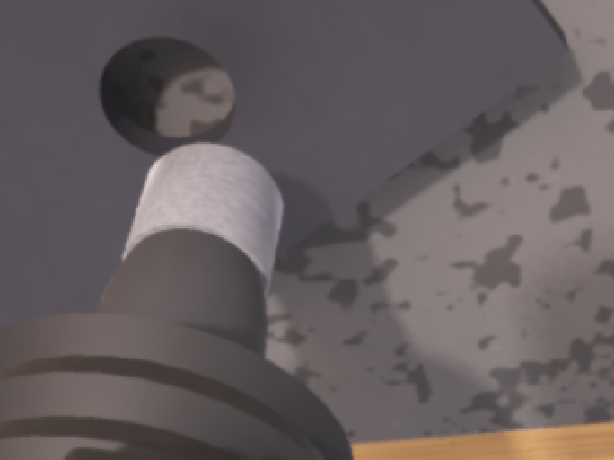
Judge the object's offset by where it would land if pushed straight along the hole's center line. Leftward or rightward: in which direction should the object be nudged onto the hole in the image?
Leftward
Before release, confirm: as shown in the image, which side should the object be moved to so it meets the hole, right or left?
Left
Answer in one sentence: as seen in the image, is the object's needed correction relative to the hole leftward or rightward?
Its needed correction is leftward.
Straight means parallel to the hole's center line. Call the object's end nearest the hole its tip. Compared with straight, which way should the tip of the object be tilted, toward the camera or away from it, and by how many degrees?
Away from the camera, 5°
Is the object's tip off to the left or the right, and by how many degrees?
The right, 6°
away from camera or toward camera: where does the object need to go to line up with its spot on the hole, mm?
toward camera, 3.8 mm
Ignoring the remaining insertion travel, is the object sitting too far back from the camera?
Yes.
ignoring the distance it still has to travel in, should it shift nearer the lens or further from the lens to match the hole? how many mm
nearer the lens, 3.8 mm
